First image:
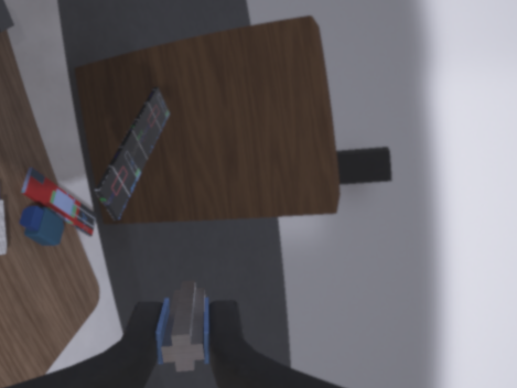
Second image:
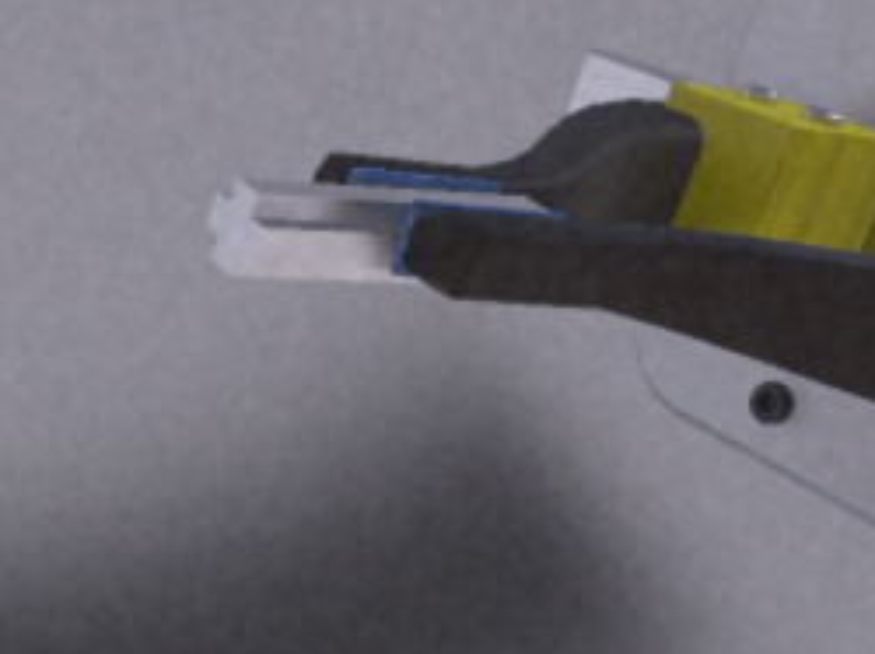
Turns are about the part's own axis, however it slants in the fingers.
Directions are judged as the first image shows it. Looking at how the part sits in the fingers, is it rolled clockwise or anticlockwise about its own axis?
anticlockwise
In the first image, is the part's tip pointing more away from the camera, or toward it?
away
